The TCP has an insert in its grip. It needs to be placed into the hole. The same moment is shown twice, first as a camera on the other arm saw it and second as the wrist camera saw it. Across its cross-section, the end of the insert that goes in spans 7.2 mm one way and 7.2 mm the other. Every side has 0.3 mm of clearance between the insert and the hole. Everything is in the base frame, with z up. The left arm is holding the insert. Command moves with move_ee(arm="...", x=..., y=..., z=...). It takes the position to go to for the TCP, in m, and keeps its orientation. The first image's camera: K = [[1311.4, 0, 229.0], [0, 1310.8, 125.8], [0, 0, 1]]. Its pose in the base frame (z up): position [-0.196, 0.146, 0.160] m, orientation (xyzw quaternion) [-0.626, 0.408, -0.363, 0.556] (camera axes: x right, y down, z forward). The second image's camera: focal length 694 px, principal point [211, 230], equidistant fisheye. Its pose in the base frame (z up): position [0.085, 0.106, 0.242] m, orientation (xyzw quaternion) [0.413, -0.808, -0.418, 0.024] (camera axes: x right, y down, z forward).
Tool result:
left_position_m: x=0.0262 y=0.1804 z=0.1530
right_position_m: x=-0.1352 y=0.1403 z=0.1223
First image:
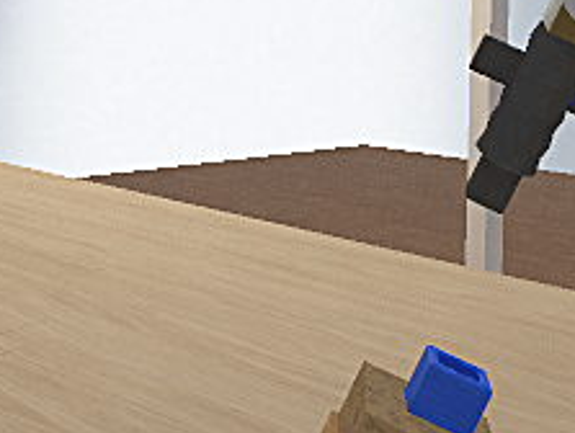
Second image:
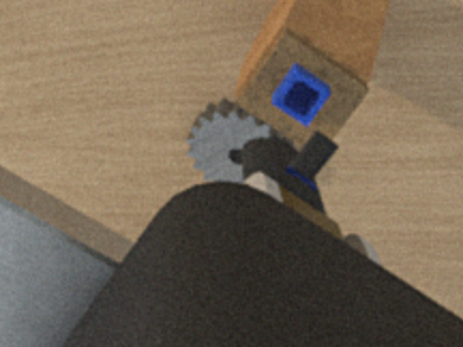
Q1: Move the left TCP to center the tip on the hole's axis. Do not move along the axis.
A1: move_ee(arm="left", x=0.0263, y=0.1723, z=0.1495)
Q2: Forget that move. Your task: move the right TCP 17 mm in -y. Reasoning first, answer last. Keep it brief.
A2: Now at x=-0.1352 y=0.1403 z=0.1223
Move by x=0.0000 y=-0.0170 z=0.0000
x: -0.1352 + 0.0000 = -0.1352
y: 0.1403 - 0.0170 = 0.1233
z: 0.1223 + 0.0000 = 0.1223
Final answer: move_ee(arm="right", x=-0.1352, y=0.1233, z=0.1223)
